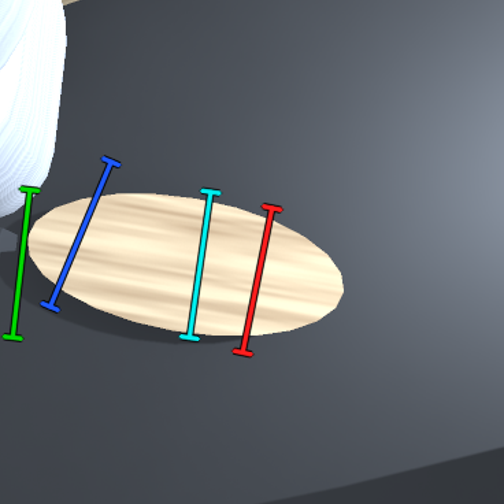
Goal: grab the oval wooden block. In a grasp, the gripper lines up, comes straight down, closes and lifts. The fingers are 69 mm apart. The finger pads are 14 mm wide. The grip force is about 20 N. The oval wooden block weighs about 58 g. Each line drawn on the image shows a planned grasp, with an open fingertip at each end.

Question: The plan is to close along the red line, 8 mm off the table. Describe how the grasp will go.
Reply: It's held firmly, and lifts cleanly.
